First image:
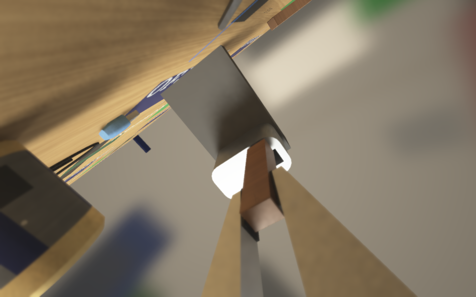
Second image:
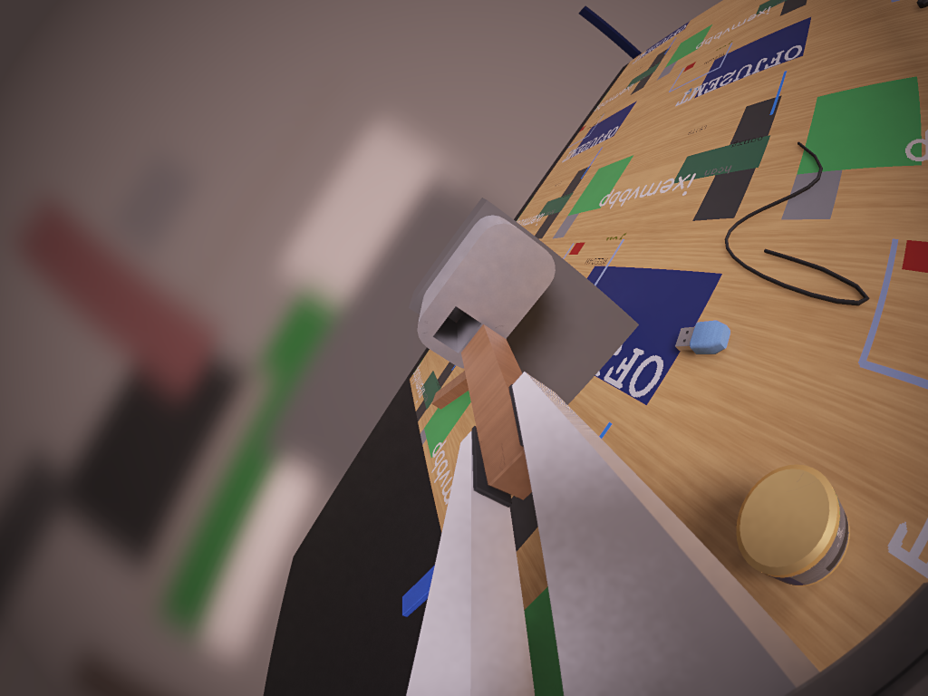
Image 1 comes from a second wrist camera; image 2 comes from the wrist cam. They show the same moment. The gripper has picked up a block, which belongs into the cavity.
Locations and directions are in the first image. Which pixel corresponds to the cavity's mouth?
(270, 160)
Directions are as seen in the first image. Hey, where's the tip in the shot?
(260, 150)
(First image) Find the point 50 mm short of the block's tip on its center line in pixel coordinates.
(261, 177)
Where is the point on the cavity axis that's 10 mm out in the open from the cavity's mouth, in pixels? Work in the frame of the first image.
(271, 165)
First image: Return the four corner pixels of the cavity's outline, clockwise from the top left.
(256, 159), (275, 148), (284, 161), (266, 172)
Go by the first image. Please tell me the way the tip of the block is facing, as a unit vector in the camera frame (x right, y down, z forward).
[0.08, -0.35, 0.93]
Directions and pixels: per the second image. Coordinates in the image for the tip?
(483, 345)
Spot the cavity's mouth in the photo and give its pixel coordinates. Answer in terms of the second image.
(457, 330)
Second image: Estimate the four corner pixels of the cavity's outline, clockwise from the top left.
(455, 306), (481, 323), (458, 353), (432, 336)
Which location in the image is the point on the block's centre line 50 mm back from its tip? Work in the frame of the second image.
(502, 401)
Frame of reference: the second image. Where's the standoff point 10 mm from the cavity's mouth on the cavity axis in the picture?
(457, 338)
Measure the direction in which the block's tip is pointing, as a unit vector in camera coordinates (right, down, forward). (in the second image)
[-0.10, -0.42, 0.90]
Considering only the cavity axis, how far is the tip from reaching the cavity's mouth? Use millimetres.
2 mm
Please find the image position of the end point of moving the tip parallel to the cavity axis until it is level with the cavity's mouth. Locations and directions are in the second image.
(483, 343)
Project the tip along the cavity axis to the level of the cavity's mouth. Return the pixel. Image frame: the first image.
(260, 149)
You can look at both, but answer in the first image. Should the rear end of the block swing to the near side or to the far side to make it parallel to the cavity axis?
far side
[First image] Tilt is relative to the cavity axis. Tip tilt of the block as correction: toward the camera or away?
As correction, the tip should be tilted 2° toward the camera.
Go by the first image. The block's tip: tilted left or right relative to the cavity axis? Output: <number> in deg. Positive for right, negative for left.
2
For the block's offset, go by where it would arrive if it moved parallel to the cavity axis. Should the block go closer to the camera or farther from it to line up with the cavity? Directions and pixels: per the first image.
Farther
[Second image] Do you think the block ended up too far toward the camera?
No
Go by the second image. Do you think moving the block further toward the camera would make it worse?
No
